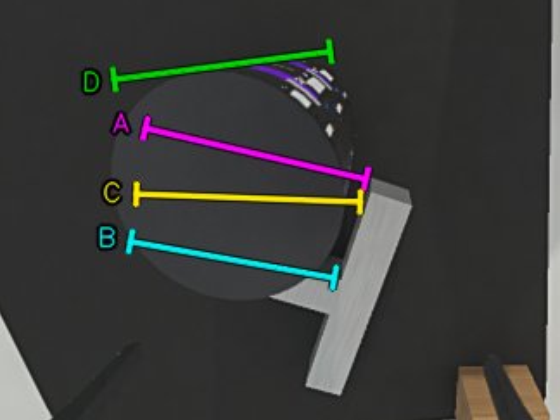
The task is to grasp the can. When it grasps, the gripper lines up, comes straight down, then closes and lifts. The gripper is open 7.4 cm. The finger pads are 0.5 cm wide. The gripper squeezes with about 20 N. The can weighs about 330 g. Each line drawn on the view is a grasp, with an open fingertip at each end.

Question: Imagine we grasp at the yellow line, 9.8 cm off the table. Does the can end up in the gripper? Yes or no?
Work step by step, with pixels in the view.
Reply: Open fingertips: (136, 194) and (360, 202)
Way in: clear.
The fingers overlap it by 2.4 cm from their tips.
Width at the pads: 6.4 cm
Once gripped, the pads press on it about 10° from head-on.
Weight: about 330 g
Center of mass: (266, 154), 0.7 cm horizontally from the middle of where it's gripped
The pads can hold that.
Answer: Yes
